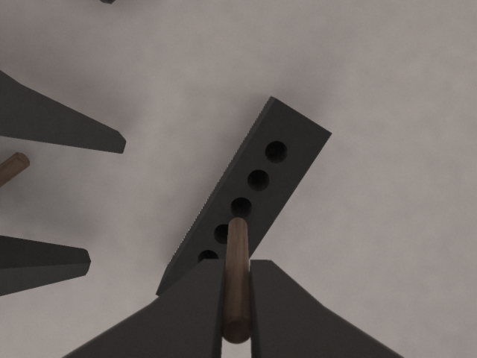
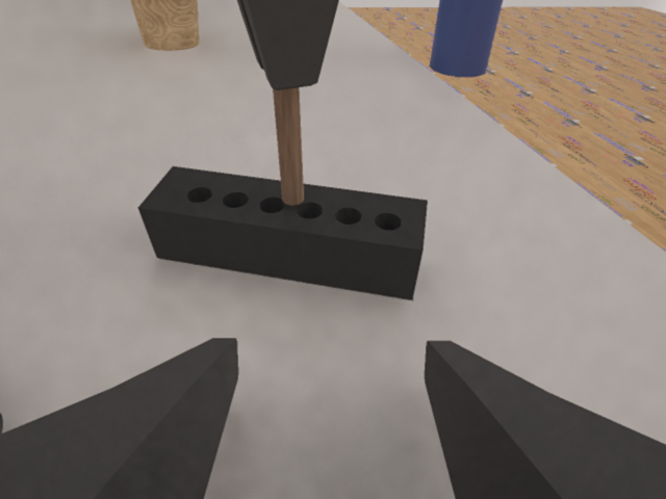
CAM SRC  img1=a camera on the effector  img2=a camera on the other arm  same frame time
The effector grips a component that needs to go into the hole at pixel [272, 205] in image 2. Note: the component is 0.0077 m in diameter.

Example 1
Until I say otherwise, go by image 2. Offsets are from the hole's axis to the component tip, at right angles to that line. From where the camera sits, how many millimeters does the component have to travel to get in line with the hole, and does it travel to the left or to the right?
7.4 mm, to the left
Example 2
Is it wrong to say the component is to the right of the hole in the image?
No
